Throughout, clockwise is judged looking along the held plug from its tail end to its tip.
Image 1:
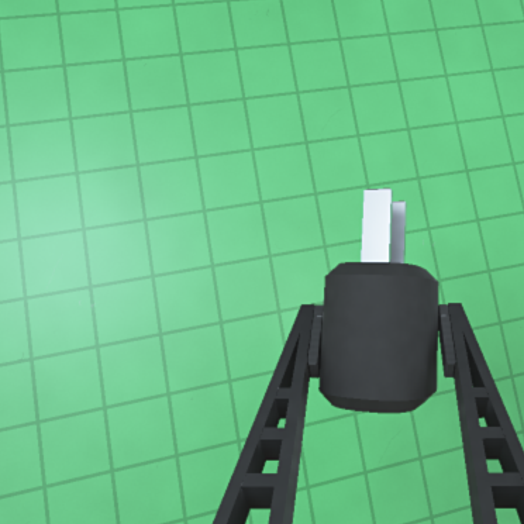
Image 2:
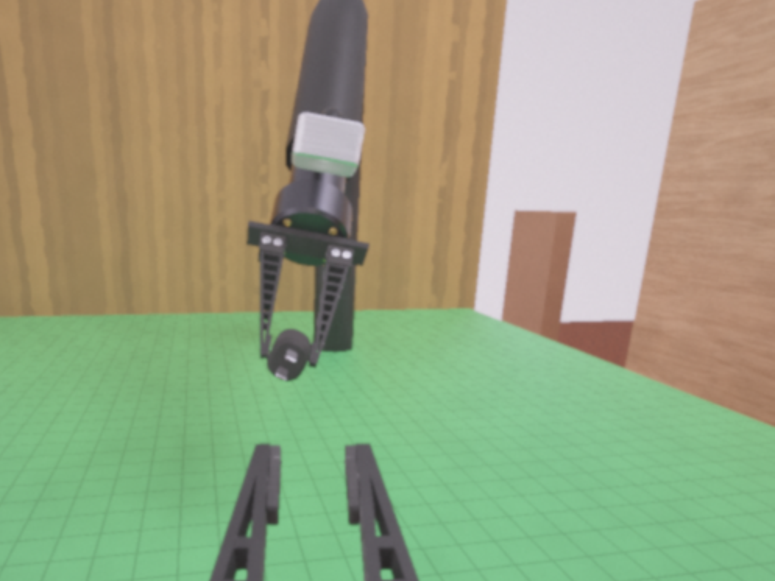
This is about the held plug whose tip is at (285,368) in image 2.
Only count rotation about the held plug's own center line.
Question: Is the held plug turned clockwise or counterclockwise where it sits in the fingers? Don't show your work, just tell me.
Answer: Counterclockwise
